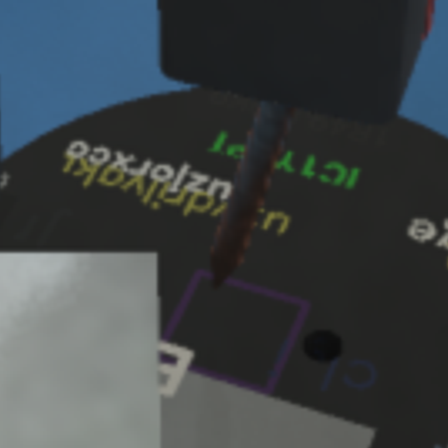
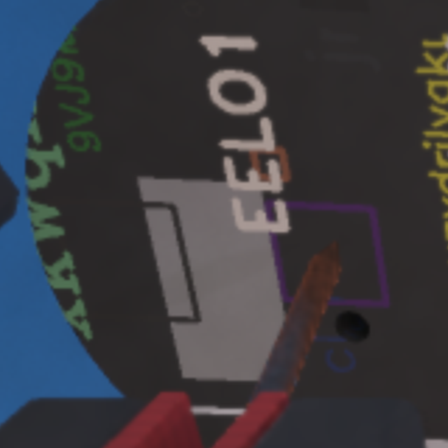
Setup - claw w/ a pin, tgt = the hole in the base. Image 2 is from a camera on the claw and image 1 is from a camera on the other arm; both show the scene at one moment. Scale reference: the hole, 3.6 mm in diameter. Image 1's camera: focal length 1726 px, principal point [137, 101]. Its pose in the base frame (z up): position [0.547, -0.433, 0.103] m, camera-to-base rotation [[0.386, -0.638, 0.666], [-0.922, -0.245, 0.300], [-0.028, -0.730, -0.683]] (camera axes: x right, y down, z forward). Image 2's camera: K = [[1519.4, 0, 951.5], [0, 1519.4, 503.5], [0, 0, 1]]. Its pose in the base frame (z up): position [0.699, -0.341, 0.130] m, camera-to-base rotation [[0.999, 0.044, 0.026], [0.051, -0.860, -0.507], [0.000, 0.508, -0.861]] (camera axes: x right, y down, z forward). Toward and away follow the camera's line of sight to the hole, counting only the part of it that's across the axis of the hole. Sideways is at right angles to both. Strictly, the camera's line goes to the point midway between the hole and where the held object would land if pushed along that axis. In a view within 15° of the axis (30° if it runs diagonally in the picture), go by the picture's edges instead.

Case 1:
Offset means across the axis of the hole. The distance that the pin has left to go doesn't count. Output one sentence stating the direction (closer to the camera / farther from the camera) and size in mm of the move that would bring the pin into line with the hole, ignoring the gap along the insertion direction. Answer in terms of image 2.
Move it 8 mm farther from the camera.
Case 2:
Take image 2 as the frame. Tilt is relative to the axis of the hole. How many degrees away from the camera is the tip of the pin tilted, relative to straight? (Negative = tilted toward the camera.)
-5.6°
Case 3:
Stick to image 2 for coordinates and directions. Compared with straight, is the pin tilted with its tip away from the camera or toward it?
It's tilted with its tip toward the camera.
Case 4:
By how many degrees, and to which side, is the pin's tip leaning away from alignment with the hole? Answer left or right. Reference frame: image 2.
11.3 degrees, left
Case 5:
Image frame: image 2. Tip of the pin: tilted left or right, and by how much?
Left by 11.3°
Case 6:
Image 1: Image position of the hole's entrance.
[323, 345]
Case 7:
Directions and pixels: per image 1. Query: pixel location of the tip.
[215, 287]
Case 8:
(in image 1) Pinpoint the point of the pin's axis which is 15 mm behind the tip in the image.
[255, 169]
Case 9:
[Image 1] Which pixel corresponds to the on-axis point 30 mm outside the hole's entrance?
[341, 89]
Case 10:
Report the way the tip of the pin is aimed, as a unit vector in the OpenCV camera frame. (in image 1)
[-0.19, 0.71, 0.68]
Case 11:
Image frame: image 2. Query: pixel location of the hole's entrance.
[352, 327]
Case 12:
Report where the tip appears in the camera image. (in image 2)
[335, 242]
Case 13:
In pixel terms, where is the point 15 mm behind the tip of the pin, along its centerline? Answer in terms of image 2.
[298, 332]
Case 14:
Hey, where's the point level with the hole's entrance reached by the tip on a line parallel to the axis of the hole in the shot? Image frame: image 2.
[344, 233]
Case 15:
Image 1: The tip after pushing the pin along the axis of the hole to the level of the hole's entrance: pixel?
[215, 306]
